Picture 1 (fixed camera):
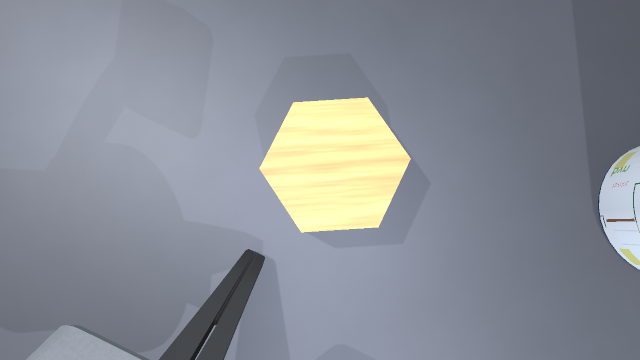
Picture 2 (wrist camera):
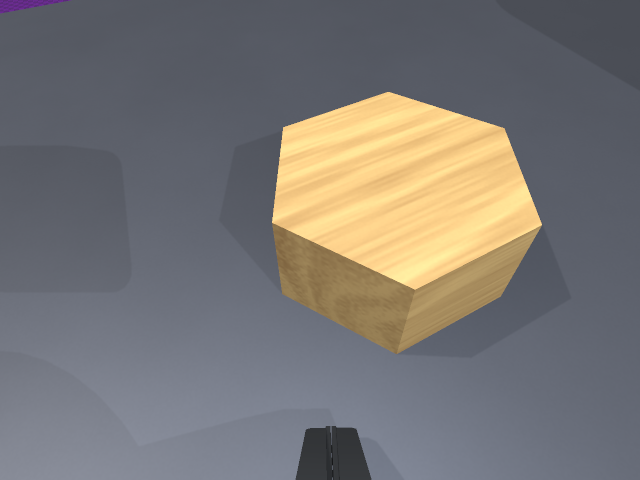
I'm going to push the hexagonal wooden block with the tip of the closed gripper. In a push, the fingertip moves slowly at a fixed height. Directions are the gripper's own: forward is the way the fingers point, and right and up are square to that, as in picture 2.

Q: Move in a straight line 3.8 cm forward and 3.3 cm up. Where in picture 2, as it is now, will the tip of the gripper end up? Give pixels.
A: (327, 259)

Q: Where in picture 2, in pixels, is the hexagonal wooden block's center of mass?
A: (392, 212)

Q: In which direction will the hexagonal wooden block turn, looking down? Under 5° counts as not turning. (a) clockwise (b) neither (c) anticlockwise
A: a
